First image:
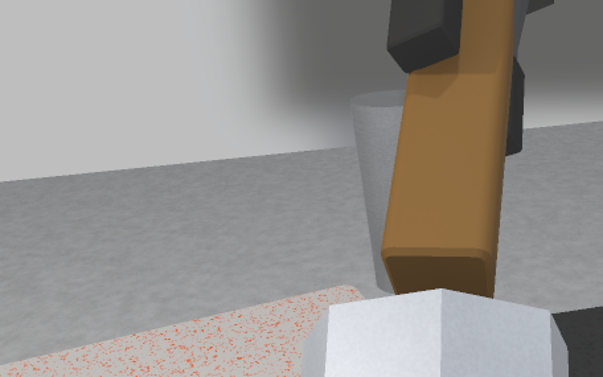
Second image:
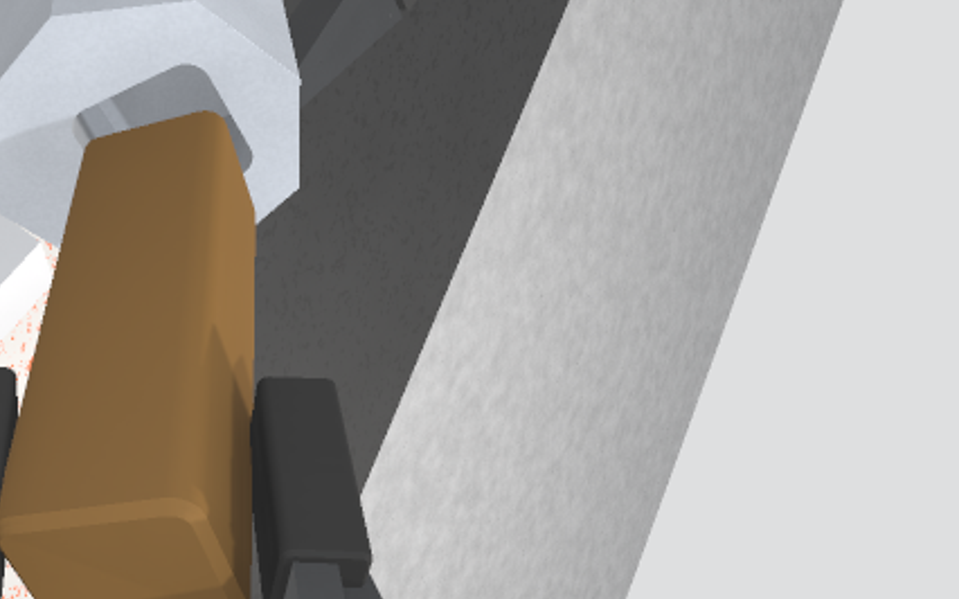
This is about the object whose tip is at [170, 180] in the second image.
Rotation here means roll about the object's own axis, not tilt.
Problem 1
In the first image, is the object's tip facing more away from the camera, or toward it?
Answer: toward

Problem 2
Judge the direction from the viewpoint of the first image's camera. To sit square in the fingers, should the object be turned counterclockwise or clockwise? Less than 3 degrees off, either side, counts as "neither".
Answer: counterclockwise
